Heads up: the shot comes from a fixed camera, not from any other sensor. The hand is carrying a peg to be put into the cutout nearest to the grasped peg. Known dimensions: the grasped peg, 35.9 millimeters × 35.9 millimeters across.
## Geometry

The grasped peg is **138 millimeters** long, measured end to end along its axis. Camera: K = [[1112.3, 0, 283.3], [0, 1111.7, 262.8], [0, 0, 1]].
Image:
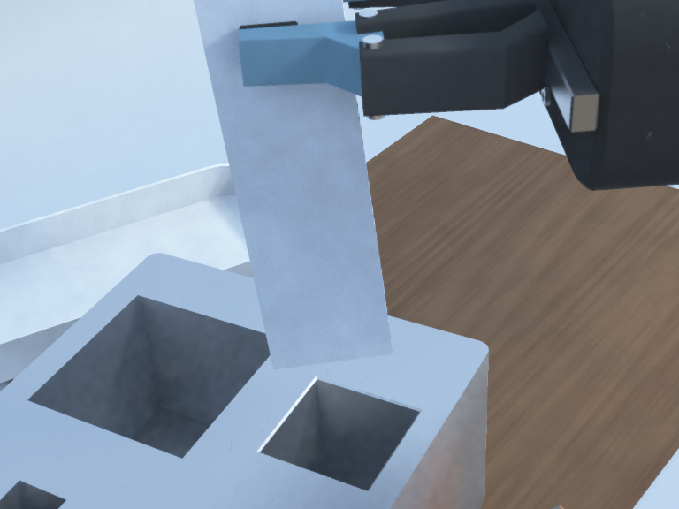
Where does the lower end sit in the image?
(330, 326)
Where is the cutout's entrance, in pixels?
(340, 430)
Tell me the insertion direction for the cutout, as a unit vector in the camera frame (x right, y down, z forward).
[0.09, 0.81, 0.58]
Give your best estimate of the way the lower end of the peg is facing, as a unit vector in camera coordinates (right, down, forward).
[0.17, 0.83, 0.53]
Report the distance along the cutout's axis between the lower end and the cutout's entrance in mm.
44.1 mm
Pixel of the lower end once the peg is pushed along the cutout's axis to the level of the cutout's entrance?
(338, 429)
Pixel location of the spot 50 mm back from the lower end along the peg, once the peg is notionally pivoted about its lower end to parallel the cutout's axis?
(320, 190)
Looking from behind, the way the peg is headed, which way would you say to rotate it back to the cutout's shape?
Clockwise.
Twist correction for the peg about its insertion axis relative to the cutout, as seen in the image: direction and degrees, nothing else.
clockwise 30°
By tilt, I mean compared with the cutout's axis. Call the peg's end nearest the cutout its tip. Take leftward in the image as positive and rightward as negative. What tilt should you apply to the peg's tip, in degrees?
5°
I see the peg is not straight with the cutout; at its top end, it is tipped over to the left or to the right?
It is tipped to the left.
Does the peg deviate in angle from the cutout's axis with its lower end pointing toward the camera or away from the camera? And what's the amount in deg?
toward, 3°
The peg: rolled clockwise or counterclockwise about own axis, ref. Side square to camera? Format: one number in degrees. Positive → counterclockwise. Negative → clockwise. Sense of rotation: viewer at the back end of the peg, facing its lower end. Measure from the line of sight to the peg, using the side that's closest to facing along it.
-4
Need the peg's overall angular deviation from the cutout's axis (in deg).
6°
